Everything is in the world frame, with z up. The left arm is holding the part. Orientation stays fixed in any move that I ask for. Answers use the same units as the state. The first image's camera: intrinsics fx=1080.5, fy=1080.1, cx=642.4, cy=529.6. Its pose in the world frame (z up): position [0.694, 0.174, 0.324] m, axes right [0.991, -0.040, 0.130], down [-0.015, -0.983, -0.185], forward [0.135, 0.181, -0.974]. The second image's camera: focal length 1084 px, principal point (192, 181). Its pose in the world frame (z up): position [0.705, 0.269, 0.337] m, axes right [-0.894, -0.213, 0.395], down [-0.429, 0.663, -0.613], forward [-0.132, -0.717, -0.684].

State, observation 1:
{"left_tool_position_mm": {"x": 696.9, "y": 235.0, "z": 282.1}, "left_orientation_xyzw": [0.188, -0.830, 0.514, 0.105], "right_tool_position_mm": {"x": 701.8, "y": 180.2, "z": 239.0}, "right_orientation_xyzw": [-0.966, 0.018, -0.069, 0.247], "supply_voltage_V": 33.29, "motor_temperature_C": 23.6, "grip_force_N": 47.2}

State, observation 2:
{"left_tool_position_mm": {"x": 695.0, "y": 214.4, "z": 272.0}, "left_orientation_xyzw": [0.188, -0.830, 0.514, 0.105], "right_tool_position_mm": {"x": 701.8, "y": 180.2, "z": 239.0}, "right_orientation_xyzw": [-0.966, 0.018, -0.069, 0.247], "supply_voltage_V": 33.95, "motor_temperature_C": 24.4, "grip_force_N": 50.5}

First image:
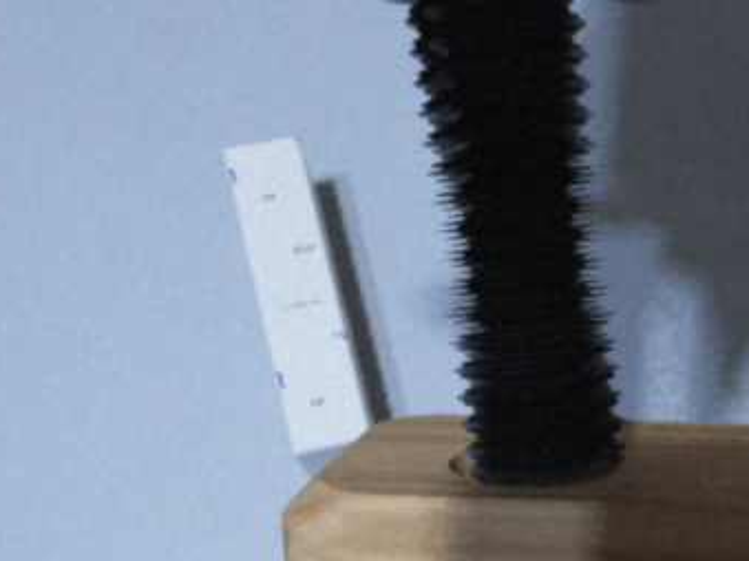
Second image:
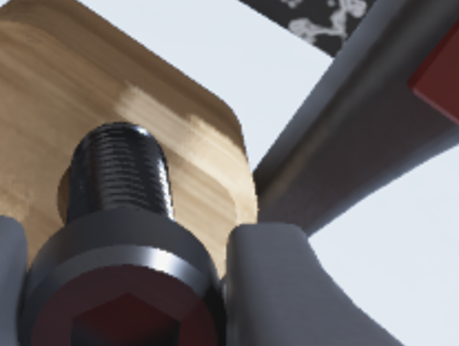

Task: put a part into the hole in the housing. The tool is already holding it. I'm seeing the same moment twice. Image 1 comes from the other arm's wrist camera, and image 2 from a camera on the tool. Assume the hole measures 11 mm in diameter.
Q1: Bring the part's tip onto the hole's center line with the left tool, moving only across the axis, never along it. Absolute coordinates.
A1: {"x": 694.2, "y": 216.4, "z": 268.4}
